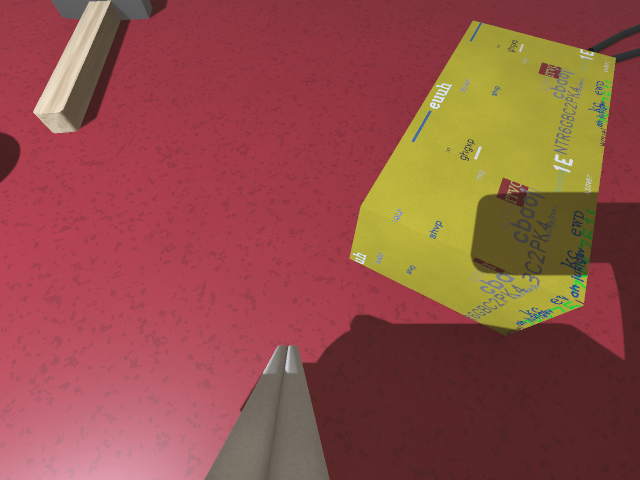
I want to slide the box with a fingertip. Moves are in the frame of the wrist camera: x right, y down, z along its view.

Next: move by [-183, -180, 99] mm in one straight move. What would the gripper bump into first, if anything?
Nothing

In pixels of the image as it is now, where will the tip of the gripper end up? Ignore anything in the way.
[33, 29]

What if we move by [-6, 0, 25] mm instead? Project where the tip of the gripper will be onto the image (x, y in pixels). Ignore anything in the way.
[281, 328]

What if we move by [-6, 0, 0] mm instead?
[270, 350]

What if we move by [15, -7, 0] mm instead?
[332, 330]

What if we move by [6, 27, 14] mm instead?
[306, 404]
